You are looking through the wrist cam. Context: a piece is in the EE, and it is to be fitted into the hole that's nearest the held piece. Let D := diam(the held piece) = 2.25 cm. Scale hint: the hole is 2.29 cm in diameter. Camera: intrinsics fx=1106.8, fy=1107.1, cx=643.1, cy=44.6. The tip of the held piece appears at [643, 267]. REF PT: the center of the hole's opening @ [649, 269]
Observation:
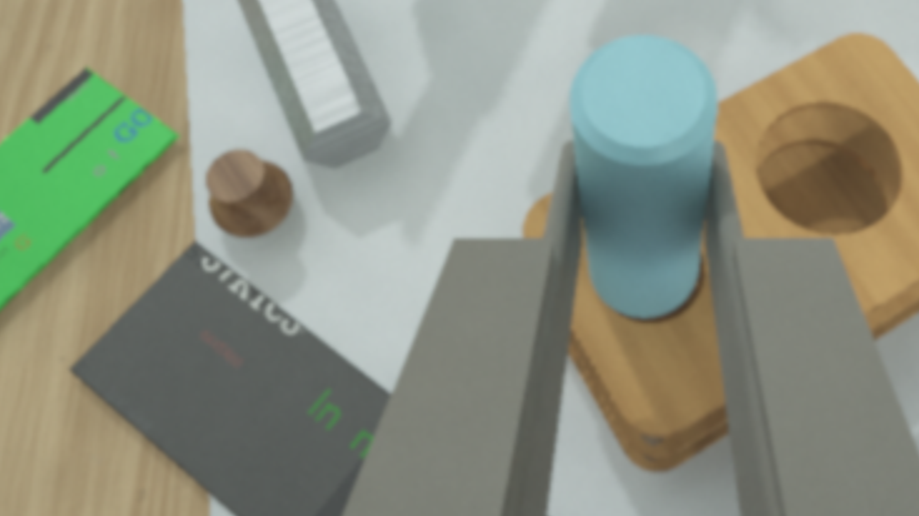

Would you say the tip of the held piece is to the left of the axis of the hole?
yes

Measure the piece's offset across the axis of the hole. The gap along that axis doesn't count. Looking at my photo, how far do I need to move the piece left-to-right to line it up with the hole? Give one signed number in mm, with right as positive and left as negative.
+1.3 mm
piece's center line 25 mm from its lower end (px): [643, 219]
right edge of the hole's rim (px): [705, 269]
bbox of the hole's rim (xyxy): [595, 218, 704, 323]
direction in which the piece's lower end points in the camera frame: [0.00, 0.53, 0.85]
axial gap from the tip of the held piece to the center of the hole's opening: 0.2 mm
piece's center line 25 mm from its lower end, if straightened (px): [643, 219]
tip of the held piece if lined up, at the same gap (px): [649, 268]
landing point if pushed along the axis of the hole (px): [643, 267]
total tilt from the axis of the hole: 0 deg
